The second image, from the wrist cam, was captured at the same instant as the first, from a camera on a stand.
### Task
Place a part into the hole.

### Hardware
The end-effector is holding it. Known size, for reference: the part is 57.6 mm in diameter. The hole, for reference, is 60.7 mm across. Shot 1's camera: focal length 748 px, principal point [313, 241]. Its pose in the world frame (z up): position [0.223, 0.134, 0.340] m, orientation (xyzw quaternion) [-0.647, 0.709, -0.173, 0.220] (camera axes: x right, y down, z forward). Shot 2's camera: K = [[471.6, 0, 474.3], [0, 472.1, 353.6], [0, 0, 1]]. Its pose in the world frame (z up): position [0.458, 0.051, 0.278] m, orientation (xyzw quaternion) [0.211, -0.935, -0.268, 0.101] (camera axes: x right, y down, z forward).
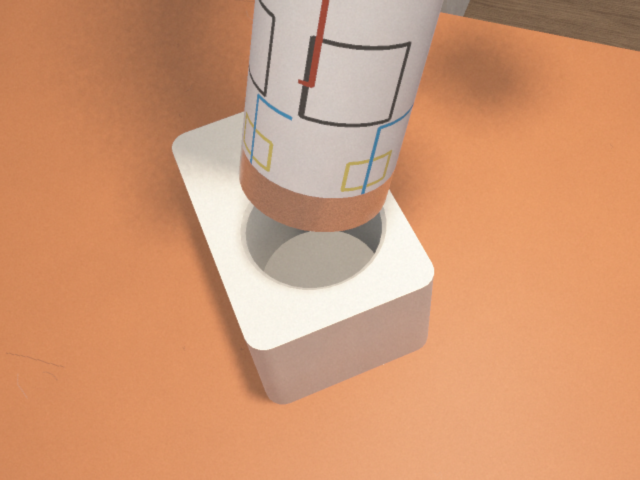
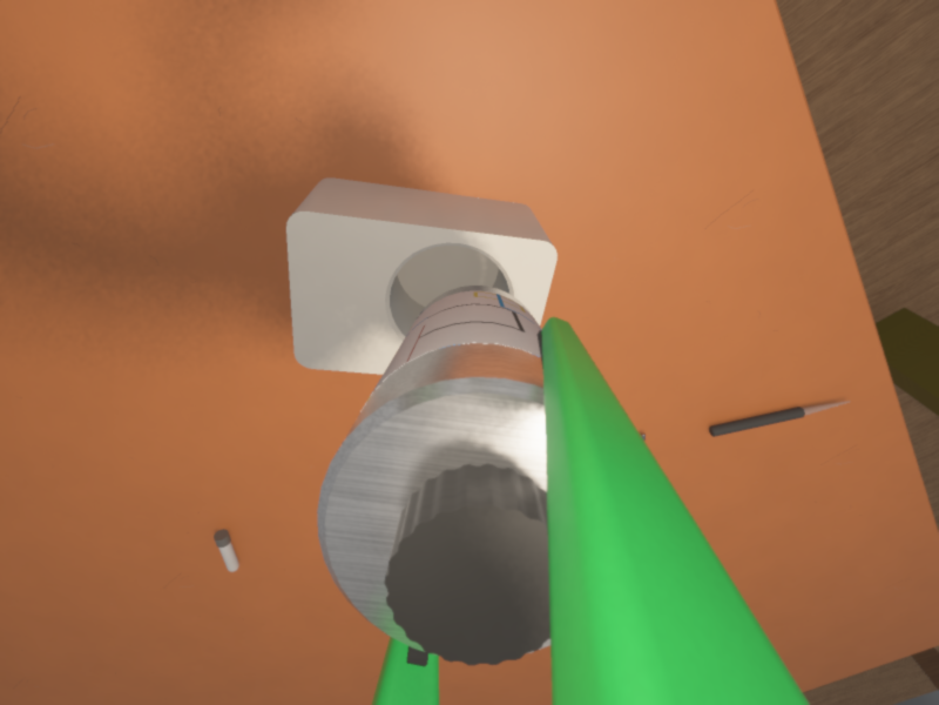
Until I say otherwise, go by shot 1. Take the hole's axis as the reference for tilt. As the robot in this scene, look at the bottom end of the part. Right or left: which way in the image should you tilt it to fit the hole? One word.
right
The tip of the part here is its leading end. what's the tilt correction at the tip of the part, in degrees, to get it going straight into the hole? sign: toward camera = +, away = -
-11°
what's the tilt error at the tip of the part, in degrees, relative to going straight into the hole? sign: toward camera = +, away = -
+11°
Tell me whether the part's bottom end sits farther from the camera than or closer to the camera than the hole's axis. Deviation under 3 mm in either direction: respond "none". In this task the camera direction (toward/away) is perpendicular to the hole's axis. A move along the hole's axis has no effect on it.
Closer
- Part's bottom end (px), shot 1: [312, 183]
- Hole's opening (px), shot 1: [313, 225]
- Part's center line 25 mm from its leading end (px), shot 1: [322, 131]
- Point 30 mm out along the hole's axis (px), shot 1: [306, 184]
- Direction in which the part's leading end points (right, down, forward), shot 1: [-0.14, 0.70, 0.70]
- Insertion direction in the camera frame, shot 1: [0.09, 0.53, 0.84]
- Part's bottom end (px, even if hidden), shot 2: [475, 352]
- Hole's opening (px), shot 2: [450, 305]
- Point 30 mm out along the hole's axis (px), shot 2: [452, 335]
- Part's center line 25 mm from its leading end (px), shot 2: [476, 369]
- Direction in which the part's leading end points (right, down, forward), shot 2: [0.00, -0.26, 0.96]
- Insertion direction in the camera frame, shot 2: [-0.08, -0.54, 0.84]
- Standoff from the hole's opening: 42 mm
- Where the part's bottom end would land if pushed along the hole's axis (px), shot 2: [469, 306]
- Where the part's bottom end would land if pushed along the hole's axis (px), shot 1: [321, 241]
